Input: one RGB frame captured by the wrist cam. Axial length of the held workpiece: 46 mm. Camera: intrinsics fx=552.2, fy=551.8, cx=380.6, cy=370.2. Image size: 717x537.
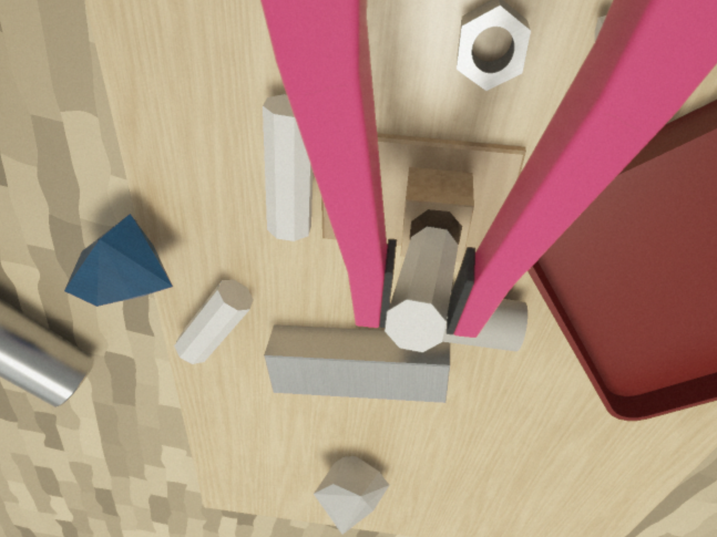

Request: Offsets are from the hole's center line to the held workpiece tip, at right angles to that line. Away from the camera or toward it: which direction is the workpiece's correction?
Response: Toward the camera.
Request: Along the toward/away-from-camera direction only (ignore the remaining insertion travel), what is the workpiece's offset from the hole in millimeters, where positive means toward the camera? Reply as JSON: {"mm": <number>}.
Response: {"mm": -3.1}
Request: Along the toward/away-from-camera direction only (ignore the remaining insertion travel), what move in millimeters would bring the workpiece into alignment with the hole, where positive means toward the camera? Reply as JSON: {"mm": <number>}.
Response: {"mm": 3.1}
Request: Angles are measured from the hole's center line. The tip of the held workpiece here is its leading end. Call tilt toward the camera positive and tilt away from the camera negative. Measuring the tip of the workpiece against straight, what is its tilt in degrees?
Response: -9°
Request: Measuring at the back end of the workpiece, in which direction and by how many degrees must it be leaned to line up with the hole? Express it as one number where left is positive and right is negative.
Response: -5°
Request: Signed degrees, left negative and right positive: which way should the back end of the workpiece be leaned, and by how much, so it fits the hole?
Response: +5°
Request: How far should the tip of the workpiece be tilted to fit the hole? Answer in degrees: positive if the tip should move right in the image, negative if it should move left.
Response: -5°
